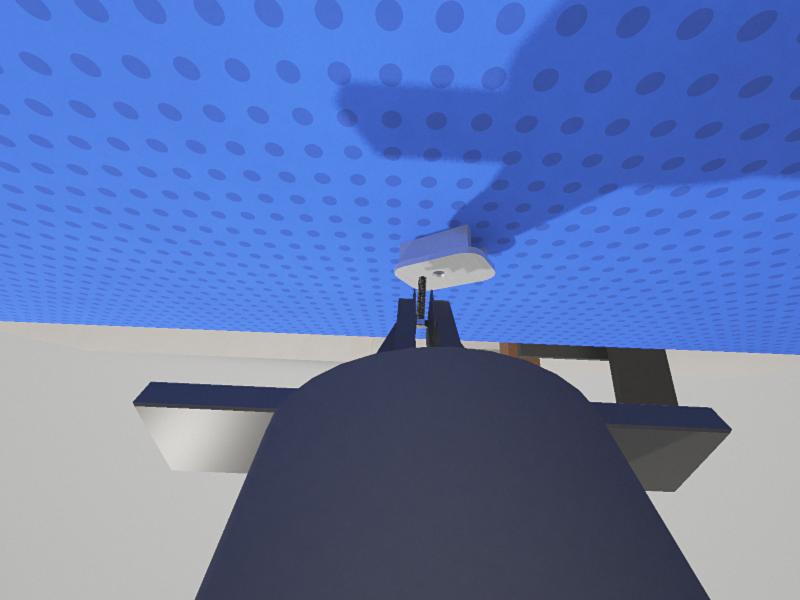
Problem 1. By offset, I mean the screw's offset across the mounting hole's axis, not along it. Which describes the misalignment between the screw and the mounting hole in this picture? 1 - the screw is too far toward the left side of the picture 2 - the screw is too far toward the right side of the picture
1
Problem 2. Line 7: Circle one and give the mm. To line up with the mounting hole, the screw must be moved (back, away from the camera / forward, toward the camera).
Back, away from the camera, 4 mm
